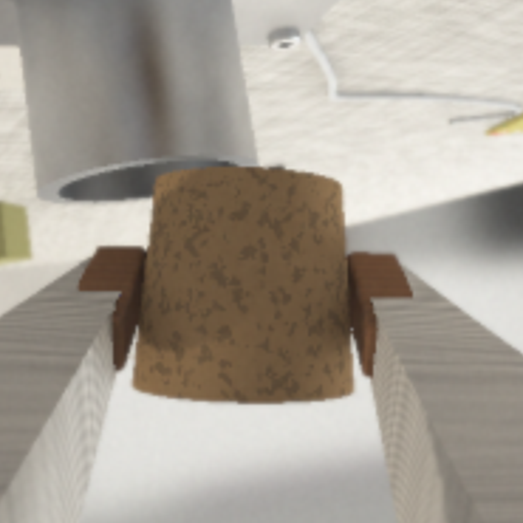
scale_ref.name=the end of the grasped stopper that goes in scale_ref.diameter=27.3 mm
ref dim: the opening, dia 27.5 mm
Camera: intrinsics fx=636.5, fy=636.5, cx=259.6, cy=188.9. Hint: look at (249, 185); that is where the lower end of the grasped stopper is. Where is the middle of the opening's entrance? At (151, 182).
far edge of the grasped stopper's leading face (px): (244, 200)
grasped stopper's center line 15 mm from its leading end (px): (246, 295)
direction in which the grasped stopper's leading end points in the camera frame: [0.02, -0.98, 0.17]
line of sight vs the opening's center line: 79.6°
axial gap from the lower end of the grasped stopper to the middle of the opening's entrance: 4.2 mm
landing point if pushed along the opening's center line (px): (244, 156)
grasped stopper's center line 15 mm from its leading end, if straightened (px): (267, 294)
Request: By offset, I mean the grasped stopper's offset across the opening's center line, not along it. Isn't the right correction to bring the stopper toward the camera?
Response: No
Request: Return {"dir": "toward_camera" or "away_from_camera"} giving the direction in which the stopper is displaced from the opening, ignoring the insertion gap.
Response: {"dir": "toward_camera"}
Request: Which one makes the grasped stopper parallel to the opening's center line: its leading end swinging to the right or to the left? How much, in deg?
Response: 10.9° left
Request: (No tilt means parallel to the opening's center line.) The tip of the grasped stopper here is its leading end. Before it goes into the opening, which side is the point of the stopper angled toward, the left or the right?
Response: It's angled toward the right.
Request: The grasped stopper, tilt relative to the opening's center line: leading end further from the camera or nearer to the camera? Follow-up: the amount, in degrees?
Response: 0.7° further
